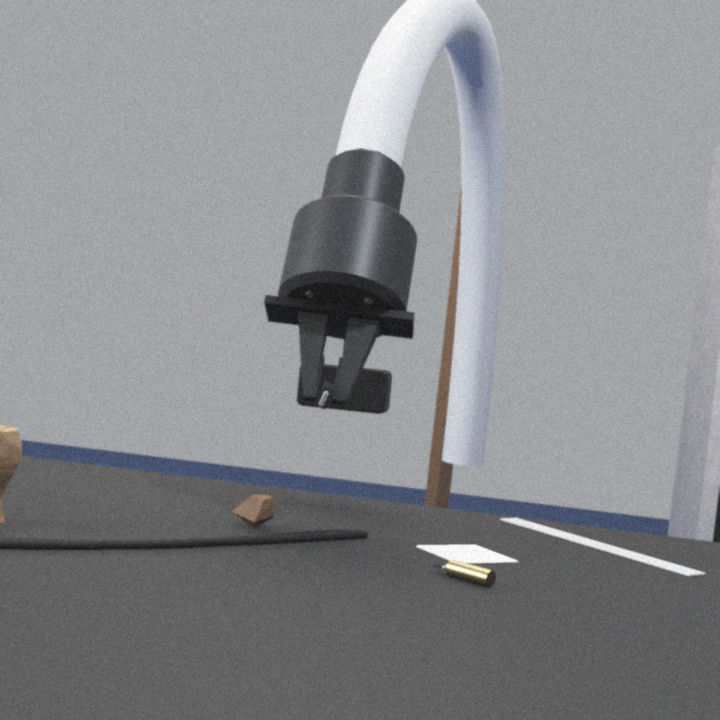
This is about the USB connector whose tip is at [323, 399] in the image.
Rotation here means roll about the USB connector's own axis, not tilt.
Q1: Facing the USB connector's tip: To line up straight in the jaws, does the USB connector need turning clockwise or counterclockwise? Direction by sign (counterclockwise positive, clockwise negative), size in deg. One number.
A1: 18.4

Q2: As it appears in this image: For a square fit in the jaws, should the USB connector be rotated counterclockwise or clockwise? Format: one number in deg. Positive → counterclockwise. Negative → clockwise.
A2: 18.4

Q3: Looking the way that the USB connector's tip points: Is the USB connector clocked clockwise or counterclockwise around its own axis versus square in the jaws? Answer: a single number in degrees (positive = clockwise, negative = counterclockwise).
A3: -18.4

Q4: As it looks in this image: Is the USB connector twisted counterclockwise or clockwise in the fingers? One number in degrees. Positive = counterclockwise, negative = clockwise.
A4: -18.4
